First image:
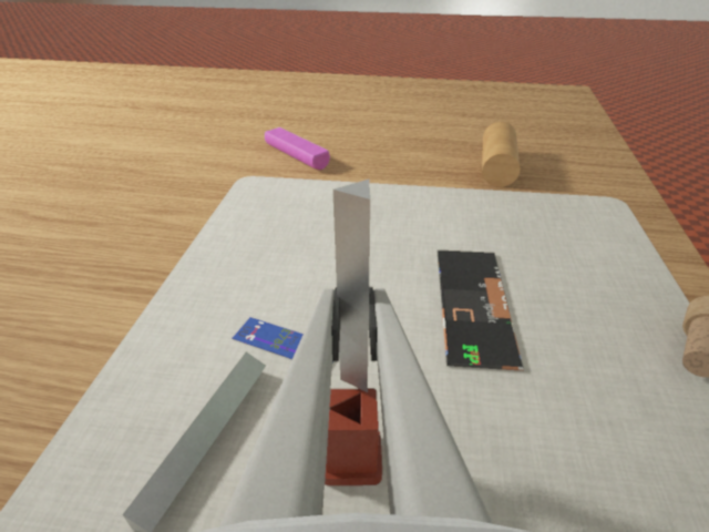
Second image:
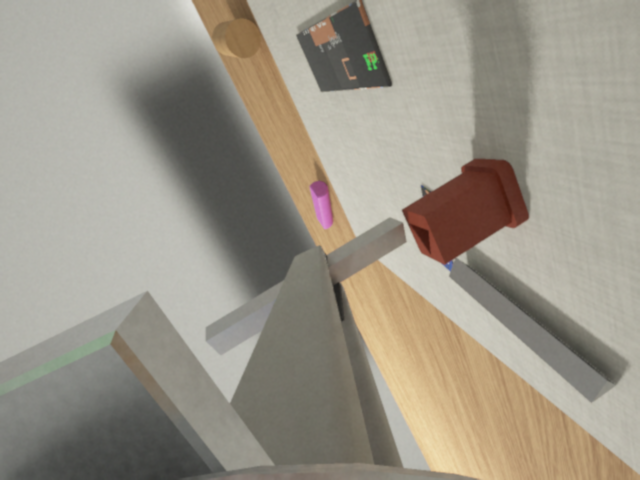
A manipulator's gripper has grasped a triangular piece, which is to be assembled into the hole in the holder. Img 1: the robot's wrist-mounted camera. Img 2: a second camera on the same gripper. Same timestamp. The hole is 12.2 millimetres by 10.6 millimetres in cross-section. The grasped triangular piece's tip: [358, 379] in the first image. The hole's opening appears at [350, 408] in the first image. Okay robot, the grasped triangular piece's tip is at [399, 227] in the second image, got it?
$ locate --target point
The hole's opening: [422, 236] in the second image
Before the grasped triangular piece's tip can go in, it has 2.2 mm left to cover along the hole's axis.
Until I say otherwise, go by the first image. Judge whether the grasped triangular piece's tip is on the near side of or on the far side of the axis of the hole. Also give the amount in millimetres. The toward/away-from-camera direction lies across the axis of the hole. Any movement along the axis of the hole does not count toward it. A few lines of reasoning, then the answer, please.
The first image: tip at [358, 379], hole at [350, 408]
The second image: tip at [399, 227], hole at [422, 236]
Let g be the gap along the axis, d the offset away from the first image's camera, and s the offset to the right in the first image
s ≈ 2.7 mm
In the first image it looks 9.2 mm out along the axis: 0.58 g + 0.82 d - 0.01 s = 9.2
In the second image it looks 4.6 mm out along the axis: 0.94 g + 0.3 d - 0.14 s = 4.6
Solving: g = 2.2 mm, d = 9.7 mm
Answer: far side, 9.7 mm

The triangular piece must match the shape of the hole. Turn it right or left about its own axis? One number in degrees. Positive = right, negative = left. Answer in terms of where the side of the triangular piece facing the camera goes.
0

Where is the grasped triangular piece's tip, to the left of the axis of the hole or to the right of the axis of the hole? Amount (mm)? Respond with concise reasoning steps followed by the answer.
Tip at [358, 379], hole at [350, 408]
Gap along the axis ≈ 2.2 mm
Pushed straight in, it lands at [358, 383]
Its miss has a component of 8.1 px right
Scale that way ≈ 2.99 px/mm
Offset = 8.1 / 2.99 = 2.7 mm
Answer: right, 2.7 mm
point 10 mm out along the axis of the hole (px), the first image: [350, 388]
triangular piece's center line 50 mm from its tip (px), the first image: [357, 261]
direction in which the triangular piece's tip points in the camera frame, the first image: [0.01, 0.80, 0.60]
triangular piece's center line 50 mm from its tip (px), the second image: [271, 304]
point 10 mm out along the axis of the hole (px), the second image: [396, 252]
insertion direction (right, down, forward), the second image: [0.85, -0.51, 0.13]
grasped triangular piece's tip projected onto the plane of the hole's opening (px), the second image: [405, 223]

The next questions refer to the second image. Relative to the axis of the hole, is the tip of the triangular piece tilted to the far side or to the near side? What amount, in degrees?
near side, 1°

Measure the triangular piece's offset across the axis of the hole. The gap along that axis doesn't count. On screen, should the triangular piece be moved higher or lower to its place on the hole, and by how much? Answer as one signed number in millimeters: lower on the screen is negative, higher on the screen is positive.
-6.4 mm

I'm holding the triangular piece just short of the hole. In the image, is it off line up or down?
up
